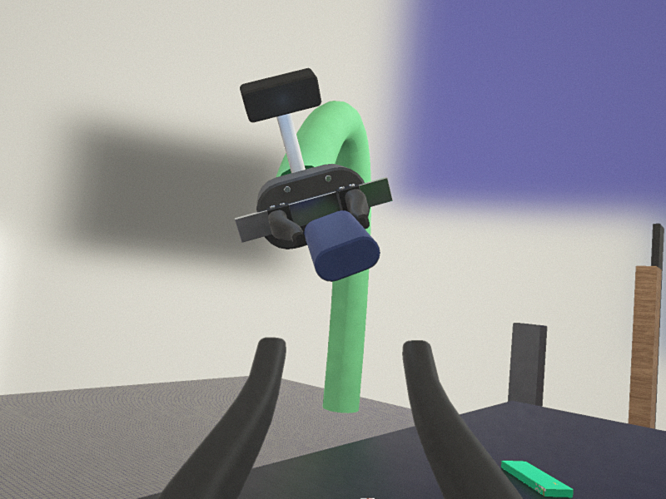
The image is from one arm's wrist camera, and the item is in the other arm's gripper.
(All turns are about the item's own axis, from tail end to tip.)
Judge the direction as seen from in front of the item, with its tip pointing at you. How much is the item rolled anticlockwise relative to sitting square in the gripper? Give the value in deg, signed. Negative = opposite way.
+5
